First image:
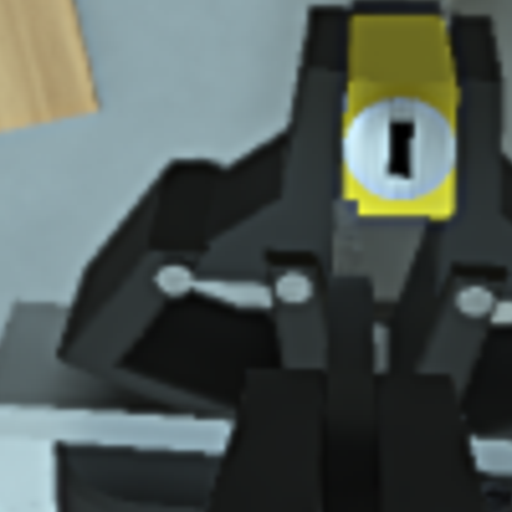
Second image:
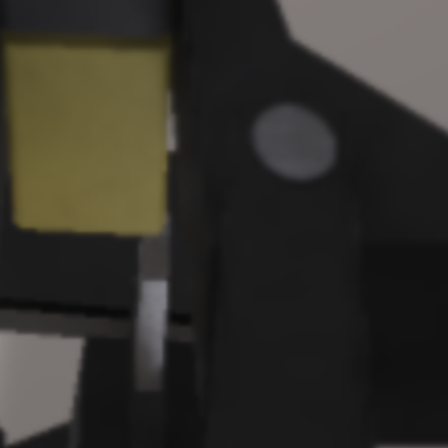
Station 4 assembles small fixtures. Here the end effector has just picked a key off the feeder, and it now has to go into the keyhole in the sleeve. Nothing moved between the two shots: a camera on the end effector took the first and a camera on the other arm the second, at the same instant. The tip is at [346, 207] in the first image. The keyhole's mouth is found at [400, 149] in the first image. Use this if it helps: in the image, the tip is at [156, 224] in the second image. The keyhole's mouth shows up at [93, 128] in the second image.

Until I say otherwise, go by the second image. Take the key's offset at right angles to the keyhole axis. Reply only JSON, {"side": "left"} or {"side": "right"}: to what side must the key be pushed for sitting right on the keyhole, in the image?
{"side": "left"}
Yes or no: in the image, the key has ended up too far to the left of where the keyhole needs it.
No
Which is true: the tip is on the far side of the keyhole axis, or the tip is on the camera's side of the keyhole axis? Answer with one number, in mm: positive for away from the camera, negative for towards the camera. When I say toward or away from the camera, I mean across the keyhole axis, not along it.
1.2
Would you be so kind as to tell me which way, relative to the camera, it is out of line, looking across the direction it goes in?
Away from the camera
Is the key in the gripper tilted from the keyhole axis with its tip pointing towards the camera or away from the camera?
Away
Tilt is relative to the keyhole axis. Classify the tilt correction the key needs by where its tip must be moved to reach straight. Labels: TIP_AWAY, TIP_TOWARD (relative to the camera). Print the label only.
TIP_TOWARD
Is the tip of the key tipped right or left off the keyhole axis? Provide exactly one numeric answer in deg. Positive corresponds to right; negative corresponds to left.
1
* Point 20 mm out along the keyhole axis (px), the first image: [406, 237]
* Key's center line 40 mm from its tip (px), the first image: [348, 505]
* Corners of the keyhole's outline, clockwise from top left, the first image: [388, 120], [413, 121], [412, 177], [387, 177]
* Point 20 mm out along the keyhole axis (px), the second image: [94, 255]
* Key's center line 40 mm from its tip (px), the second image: [142, 443]
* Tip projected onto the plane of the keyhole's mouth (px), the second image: [159, 117]
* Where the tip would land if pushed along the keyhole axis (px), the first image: [348, 138]
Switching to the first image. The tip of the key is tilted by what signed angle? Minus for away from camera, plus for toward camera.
+2°
